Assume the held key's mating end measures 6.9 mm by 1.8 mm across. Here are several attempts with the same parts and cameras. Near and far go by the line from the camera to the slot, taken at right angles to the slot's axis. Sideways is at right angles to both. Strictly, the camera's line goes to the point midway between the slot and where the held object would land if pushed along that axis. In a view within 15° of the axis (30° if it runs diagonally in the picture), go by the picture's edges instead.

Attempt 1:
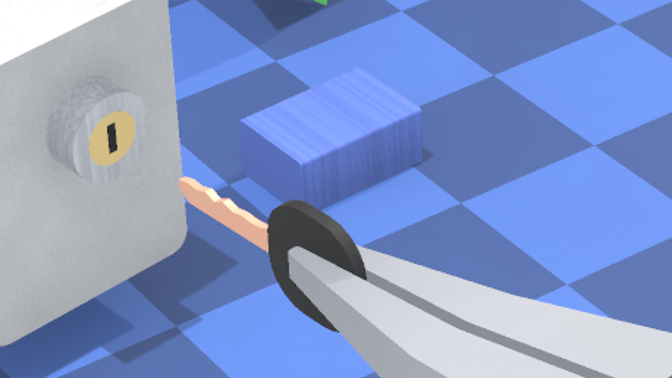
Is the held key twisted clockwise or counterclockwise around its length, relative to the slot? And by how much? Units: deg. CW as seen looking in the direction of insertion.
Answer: 0°
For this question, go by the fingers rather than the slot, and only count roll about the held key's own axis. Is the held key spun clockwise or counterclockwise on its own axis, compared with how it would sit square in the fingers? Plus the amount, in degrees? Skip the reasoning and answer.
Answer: 0°
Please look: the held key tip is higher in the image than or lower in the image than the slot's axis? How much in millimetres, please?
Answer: 0 mm
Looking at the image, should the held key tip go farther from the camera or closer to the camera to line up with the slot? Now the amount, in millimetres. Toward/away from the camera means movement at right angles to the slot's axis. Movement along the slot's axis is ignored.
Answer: 0 mm
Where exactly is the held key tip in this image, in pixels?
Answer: (182, 182)

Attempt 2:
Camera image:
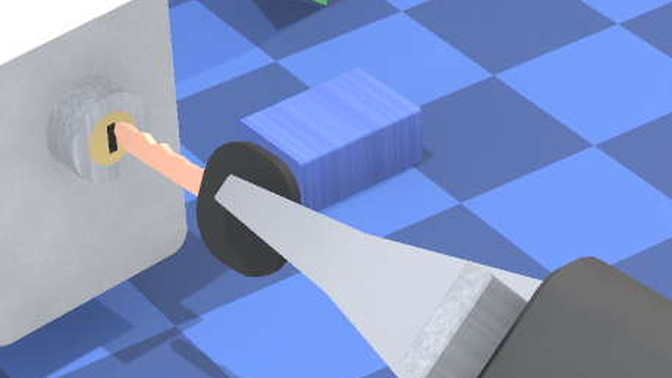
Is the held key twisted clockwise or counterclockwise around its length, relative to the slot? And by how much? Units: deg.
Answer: 21° clockwise
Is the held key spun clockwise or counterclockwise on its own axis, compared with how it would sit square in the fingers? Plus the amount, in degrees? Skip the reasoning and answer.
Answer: 30° counterclockwise
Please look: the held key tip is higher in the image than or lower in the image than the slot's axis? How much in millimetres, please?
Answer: 3 mm higher
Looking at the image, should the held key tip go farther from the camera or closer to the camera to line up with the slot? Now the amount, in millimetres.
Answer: 1 mm farther
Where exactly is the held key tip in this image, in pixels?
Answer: (117, 126)

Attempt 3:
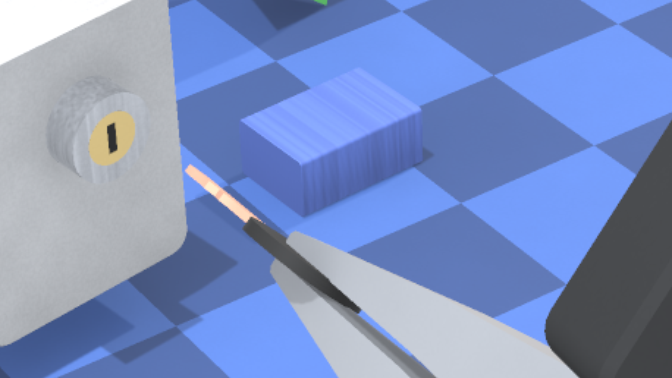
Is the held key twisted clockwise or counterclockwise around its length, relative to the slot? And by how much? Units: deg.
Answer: 41° counterclockwise
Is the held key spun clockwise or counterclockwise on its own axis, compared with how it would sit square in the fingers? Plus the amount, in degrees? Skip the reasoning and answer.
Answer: 7° clockwise
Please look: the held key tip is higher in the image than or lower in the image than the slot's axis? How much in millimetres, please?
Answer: 3 mm higher
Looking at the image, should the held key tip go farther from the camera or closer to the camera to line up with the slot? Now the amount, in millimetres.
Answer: 2 mm farther
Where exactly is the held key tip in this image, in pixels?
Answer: (190, 169)

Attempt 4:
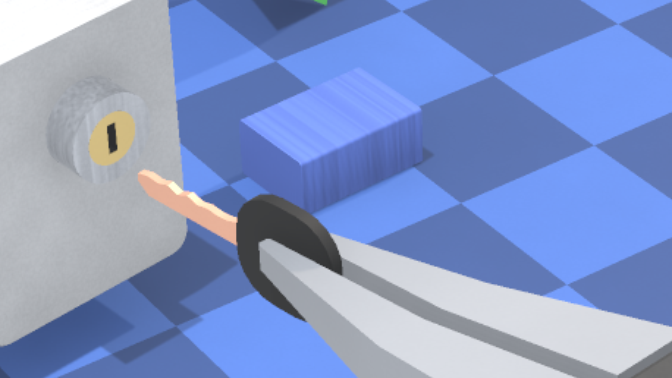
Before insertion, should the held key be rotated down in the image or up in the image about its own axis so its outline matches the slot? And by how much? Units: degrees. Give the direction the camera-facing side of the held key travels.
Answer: 1° down
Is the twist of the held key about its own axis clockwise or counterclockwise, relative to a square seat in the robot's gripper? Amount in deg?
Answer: 0°
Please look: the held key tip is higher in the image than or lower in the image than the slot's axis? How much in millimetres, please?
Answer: 3 mm lower
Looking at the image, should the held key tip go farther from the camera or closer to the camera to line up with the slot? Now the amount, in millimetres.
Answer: 3 mm farther
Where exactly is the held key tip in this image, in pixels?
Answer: (141, 175)

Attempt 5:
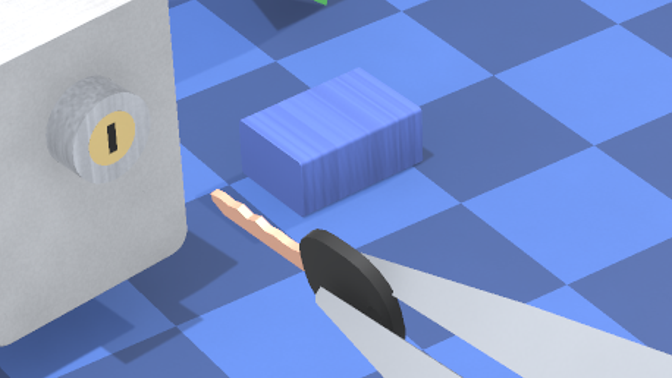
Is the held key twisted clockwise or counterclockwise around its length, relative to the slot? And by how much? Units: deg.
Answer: 13° counterclockwise
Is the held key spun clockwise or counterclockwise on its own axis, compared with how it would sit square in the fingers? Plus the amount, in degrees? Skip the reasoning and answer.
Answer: 28° clockwise
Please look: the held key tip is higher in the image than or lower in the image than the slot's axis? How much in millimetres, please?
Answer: 1 mm higher
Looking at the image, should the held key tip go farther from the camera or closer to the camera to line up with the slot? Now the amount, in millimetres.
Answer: 0 mm
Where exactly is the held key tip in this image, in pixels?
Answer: (214, 194)
